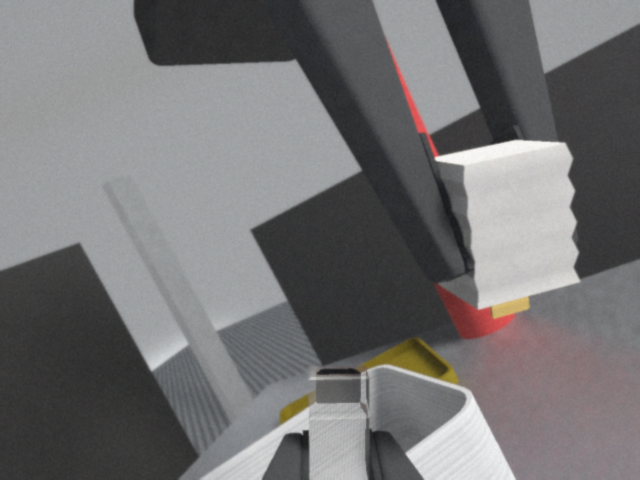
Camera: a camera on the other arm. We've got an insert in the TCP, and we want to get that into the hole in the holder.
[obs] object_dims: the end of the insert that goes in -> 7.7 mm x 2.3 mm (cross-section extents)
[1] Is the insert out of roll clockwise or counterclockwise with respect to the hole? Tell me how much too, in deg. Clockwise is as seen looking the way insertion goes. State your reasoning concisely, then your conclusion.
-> Across its tip, its midline runs from [489, 317] to [526, 307]
Matched to the hole, that would run from [488, 315] to [528, 308]
So it's rolled about 12° counterclockwise
Answer: counterclockwise, 12 deg
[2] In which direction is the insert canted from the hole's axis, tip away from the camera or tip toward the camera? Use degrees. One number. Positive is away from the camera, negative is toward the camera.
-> 8
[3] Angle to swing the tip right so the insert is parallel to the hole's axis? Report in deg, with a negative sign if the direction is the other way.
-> -8
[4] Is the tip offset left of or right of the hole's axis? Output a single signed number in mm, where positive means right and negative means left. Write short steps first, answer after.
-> Tip at [508, 311], hole at [338, 371]
Gap along the axis ≈ 12.5 mm
Pushed straight in, it lands at [505, 376]
Its miss has a component of 167.9 px right
Scale that way ≈ 5.29 px/mm
Offset = 167.9 / 5.29 = 31.7 mm
Answer: 31.7
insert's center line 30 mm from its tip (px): [492, 152]
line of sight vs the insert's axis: 66 deg
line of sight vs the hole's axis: 69 deg
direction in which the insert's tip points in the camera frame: [0.17, 0.95, 0.25]
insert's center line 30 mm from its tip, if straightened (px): [514, 148]
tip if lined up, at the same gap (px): [337, 309]
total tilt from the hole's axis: 12 deg
